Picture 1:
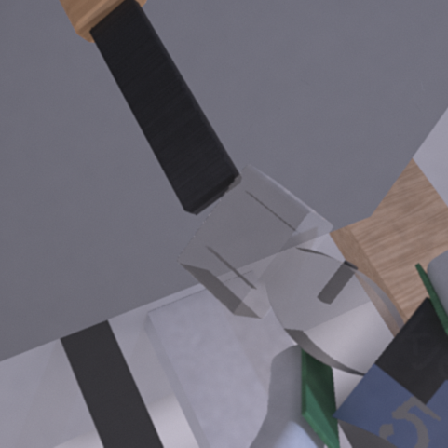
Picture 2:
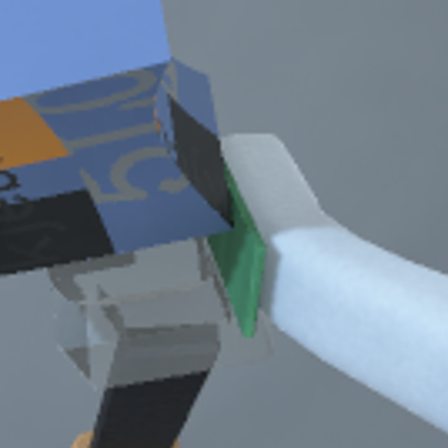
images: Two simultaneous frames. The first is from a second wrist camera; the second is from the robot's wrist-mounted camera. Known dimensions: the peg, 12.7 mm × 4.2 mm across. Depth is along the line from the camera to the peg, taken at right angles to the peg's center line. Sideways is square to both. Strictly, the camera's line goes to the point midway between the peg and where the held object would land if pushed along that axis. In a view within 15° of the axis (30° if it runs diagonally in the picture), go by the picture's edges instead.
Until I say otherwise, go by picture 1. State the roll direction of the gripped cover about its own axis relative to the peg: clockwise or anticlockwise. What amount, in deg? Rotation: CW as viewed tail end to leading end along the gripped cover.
0°

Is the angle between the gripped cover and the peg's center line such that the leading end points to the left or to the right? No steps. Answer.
left

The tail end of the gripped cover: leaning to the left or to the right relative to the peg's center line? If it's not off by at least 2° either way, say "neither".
right

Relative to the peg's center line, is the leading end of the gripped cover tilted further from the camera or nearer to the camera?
further

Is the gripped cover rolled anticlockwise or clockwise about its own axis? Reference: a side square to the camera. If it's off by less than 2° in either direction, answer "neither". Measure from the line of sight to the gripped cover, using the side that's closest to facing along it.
anticlockwise

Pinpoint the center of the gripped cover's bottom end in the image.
(227, 219)

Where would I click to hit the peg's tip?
(215, 198)

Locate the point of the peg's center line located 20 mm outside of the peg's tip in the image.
(263, 284)

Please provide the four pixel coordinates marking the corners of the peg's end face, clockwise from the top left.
(190, 213), (235, 180), (241, 183), (196, 216)

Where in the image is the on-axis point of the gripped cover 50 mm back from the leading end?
(440, 399)

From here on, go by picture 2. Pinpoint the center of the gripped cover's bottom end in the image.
(177, 322)

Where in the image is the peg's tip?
(171, 337)

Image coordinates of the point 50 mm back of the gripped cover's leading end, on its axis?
(65, 124)

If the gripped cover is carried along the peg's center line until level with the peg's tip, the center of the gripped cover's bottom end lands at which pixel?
(171, 337)

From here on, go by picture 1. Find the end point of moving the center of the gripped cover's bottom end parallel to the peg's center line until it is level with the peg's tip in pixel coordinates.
(215, 198)
